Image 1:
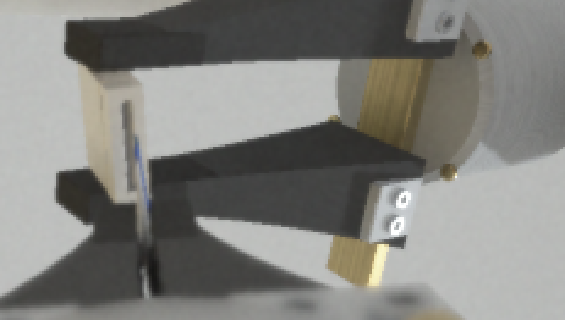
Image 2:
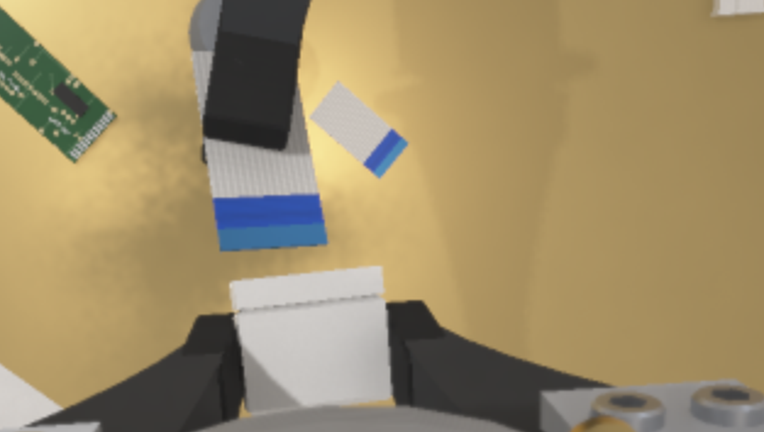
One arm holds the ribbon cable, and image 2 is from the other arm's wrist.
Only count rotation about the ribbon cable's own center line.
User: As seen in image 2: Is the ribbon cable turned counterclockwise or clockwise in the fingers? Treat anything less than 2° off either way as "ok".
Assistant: clockwise
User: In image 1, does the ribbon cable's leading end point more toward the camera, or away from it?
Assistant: away
